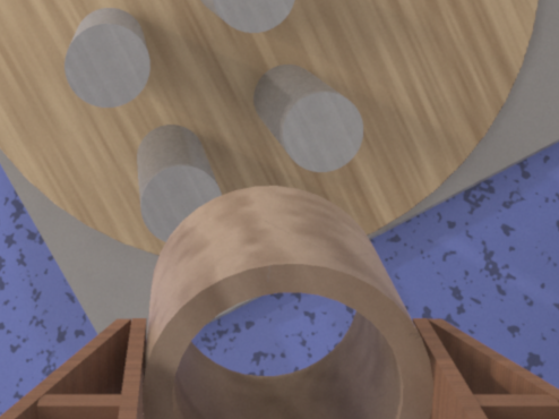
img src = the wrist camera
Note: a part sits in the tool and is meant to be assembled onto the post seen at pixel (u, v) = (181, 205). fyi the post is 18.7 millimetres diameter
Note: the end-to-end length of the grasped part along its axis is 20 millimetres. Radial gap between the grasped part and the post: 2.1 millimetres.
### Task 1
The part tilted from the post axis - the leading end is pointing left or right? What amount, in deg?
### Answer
Right, 6°
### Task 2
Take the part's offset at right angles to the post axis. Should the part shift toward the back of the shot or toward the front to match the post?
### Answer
Toward the back
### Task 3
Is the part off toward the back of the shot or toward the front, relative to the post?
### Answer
Toward the front
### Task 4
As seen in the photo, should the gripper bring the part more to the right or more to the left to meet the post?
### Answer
It should bring it more to the left.
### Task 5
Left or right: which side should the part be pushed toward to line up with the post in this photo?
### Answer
left
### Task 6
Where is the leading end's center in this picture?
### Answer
(267, 294)
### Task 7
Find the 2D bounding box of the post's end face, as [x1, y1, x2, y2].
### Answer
[140, 165, 222, 244]
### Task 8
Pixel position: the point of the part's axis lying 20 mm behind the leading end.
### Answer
(287, 397)
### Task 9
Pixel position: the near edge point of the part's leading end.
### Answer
(235, 189)
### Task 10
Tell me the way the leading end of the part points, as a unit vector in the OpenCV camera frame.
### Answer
[0.00, -0.20, 0.98]
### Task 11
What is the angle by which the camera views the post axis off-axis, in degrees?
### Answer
20°
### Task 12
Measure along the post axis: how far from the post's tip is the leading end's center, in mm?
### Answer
77.7 mm
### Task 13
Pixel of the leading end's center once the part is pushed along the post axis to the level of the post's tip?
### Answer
(201, 136)
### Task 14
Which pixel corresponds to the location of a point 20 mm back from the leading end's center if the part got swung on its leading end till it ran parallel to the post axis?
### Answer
(305, 385)
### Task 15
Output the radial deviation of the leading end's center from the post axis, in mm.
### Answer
16.6 mm
